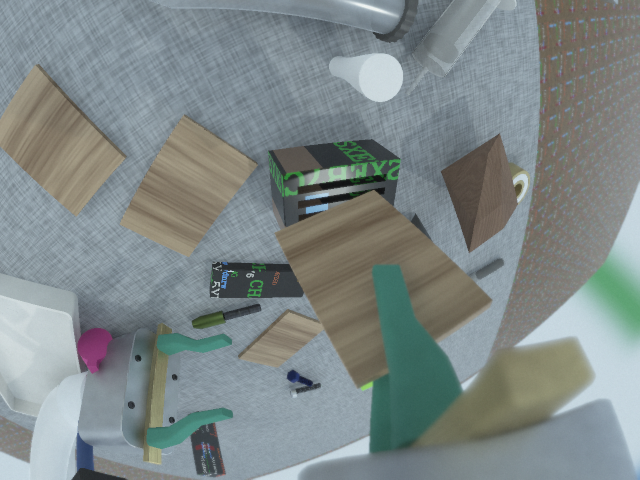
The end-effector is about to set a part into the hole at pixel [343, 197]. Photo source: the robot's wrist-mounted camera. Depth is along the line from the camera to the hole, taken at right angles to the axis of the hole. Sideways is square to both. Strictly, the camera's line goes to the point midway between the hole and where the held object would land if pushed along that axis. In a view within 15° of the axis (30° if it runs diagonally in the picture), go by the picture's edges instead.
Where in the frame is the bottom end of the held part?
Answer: (326, 213)
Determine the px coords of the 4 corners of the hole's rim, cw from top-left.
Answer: (297, 201), (385, 187), (384, 194), (298, 208)
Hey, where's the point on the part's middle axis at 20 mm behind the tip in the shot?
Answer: (347, 238)
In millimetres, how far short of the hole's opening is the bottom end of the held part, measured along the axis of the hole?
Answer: 21 mm
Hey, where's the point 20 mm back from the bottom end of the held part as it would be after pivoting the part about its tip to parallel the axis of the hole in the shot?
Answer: (344, 239)
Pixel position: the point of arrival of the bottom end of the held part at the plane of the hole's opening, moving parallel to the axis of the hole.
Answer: (312, 192)
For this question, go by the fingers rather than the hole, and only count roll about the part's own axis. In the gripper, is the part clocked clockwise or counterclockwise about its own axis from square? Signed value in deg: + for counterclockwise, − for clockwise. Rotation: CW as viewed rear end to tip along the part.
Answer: 13
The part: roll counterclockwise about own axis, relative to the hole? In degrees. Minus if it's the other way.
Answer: 13
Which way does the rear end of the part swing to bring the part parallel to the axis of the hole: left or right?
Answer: Left
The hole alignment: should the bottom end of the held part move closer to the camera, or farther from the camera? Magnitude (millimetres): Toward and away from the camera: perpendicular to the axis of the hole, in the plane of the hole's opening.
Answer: 14 mm farther
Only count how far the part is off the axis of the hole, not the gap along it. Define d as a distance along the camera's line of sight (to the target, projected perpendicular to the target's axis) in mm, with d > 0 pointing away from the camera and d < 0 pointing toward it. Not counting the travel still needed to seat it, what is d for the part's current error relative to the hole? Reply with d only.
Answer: -14
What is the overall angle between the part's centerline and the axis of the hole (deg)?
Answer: 4
